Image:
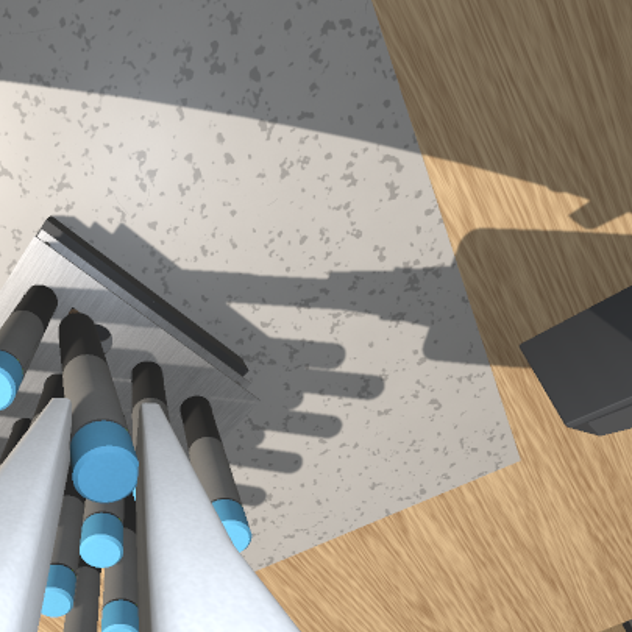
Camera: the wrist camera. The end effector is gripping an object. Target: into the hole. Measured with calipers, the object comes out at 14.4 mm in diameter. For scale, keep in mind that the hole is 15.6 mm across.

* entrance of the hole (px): (95, 340)
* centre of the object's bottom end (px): (72, 309)
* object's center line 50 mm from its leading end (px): (80, 348)
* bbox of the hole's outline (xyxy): [78, 324, 112, 357]
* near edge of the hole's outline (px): (99, 324)
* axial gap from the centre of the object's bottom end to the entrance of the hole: 3.7 mm
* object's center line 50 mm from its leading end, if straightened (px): (58, 348)
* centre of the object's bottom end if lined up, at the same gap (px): (94, 343)

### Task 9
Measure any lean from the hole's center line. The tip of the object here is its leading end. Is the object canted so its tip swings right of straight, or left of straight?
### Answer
Left

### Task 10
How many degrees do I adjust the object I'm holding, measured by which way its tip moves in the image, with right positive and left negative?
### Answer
8°

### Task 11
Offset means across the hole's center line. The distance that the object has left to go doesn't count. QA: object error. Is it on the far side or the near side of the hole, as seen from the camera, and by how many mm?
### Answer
Near side, 12.5 mm

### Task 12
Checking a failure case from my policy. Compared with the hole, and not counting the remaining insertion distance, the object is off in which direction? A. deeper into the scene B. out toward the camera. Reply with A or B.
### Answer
B
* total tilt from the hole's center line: 9 deg
